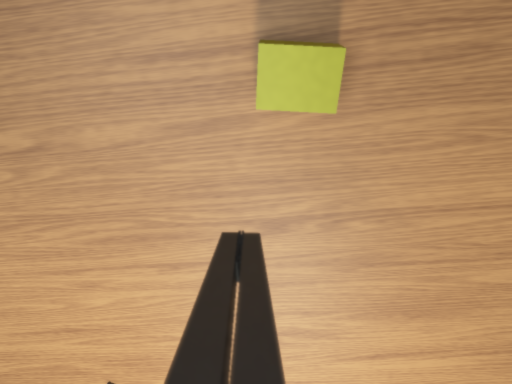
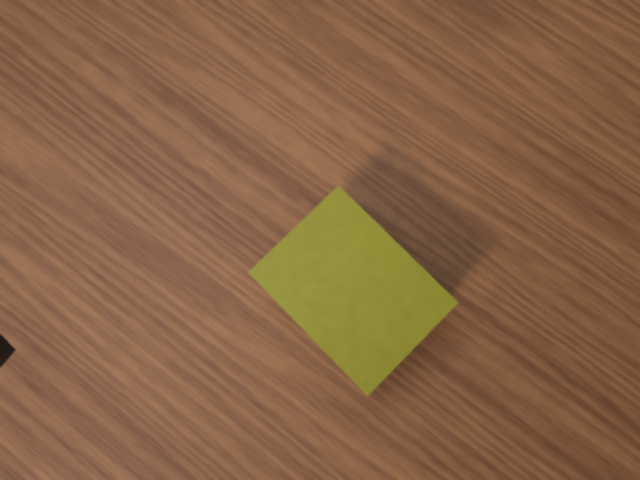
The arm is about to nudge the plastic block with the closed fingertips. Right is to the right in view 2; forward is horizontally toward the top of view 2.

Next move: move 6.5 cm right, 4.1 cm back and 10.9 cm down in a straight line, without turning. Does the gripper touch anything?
No.
